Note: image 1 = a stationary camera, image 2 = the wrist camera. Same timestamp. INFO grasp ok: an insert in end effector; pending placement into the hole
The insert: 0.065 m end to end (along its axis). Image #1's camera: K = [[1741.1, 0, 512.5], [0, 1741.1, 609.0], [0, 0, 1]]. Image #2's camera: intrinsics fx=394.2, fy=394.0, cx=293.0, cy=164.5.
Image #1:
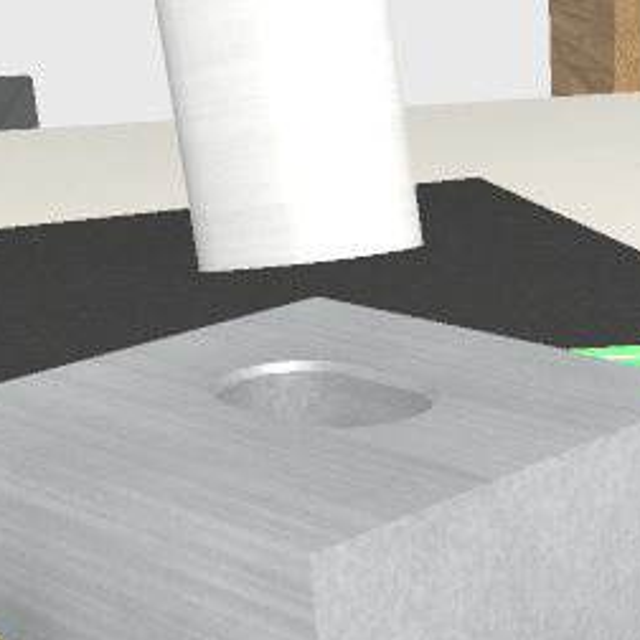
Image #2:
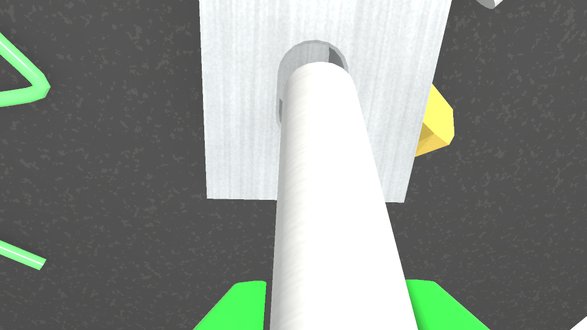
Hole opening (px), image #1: (322, 392)
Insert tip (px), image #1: (309, 258)
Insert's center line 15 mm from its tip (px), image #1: (289, 121)
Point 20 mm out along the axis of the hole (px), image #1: (307, 220)
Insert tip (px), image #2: (318, 116)
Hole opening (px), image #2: (311, 95)
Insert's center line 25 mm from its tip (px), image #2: (324, 181)
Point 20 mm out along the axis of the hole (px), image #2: (320, 122)
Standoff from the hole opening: 15.7 mm
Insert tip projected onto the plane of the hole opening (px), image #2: (311, 96)
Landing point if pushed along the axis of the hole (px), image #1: (321, 392)
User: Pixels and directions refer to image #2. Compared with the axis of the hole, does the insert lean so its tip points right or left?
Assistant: Right
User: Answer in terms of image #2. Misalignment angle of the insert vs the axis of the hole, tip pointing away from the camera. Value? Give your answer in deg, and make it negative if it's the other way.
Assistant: -8
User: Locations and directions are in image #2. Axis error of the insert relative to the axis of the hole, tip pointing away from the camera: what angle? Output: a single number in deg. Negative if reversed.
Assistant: -8
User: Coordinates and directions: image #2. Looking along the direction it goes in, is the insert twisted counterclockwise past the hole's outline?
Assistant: Yes.
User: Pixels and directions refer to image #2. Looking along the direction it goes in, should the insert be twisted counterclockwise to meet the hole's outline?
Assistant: No.
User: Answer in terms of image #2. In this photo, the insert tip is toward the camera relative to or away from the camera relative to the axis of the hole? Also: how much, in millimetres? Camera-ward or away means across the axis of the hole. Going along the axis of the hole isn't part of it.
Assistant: 0.1 mm away
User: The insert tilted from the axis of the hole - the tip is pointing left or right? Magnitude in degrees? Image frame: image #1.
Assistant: 4° right
